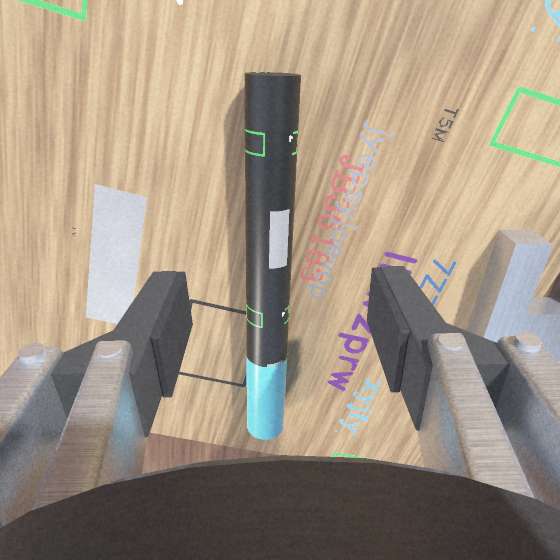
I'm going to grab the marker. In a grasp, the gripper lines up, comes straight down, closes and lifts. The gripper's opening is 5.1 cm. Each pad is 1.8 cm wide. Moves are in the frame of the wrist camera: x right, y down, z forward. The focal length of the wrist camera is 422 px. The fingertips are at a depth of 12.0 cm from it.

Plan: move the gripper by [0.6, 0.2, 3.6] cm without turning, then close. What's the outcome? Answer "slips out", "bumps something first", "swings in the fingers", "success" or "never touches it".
success
